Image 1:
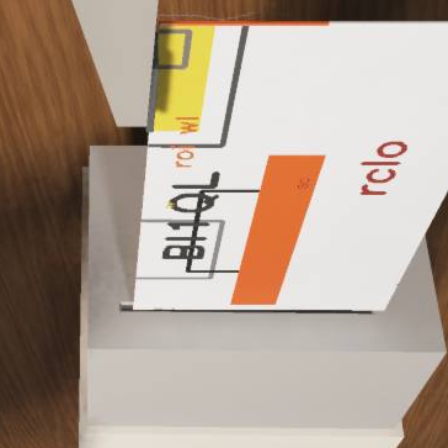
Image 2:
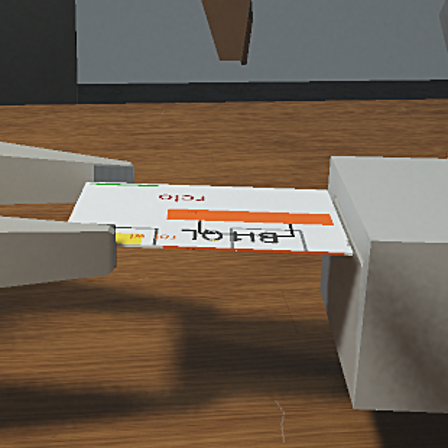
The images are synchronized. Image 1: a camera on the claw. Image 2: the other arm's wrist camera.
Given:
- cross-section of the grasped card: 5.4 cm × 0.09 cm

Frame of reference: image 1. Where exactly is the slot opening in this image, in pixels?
(247, 307)
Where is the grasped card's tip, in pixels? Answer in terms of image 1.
(258, 308)
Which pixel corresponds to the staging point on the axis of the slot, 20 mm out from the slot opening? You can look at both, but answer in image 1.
(260, 259)
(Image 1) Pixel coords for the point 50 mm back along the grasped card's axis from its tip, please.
(301, 171)
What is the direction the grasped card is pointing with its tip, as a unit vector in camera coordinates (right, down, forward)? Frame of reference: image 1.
[0.00, 0.50, 0.86]
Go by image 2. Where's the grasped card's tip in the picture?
(339, 219)
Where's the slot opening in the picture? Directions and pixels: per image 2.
(347, 226)
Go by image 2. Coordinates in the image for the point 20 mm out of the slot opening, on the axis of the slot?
(284, 224)
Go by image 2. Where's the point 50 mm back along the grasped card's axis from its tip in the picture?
(183, 213)
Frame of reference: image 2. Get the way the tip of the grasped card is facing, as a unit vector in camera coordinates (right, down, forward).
[1.00, 0.03, -0.05]
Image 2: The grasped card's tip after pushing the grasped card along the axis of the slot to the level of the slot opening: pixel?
(346, 219)
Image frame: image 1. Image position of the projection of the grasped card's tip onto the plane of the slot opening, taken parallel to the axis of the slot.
(256, 313)
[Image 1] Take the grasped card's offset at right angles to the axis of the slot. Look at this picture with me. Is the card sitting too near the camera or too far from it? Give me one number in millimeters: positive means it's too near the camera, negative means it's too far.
+0.7 mm
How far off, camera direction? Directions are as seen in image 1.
0.7 mm too close to the camera.
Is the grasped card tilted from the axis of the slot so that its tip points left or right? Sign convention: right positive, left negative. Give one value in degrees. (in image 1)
-0.2
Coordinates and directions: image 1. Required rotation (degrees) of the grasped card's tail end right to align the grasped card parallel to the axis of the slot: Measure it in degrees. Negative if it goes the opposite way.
-0.2
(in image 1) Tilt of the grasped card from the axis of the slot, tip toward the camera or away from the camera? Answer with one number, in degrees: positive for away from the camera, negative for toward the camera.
0.3
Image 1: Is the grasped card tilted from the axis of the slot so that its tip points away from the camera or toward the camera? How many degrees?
Away, 0.3 degrees
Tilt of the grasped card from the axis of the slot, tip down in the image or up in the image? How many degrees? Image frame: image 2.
Down, 0.3 degrees
